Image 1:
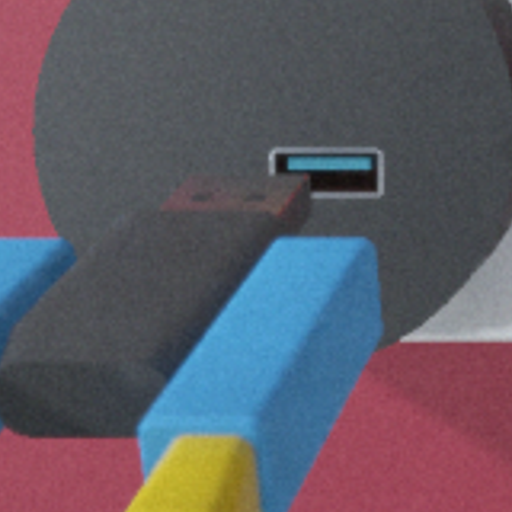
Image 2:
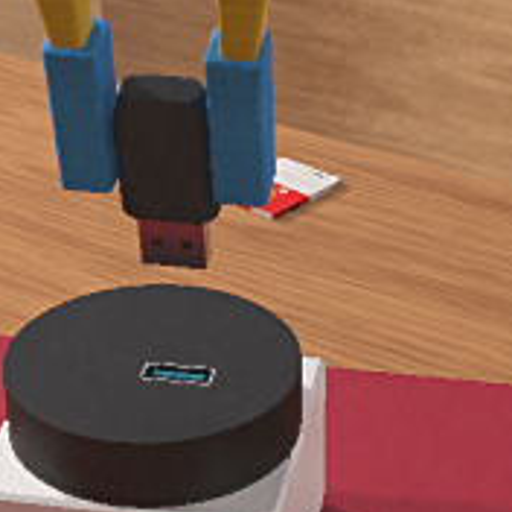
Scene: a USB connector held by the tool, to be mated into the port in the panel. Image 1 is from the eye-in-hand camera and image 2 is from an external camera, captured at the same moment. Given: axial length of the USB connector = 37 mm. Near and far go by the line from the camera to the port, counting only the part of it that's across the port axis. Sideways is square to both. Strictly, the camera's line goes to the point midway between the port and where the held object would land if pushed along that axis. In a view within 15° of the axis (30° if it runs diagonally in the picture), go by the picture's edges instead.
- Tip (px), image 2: [176, 259]
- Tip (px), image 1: [252, 193]
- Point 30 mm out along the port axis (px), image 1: [222, 232]
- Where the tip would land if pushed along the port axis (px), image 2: [180, 367]
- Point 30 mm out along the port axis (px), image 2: [172, 227]
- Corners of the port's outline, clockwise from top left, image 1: [273, 152], [379, 152], [380, 194], [273, 193]
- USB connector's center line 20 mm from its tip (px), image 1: [172, 290]
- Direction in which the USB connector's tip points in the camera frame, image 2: [0.07, 0.73, 0.68]
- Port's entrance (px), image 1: [326, 173]
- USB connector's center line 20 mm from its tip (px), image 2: [168, 171]
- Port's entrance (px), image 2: [177, 373]
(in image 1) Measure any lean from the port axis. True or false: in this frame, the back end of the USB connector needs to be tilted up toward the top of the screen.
True
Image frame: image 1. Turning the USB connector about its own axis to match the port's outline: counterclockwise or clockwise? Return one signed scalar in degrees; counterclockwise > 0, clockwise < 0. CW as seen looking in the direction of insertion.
0
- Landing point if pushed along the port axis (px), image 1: [326, 153]
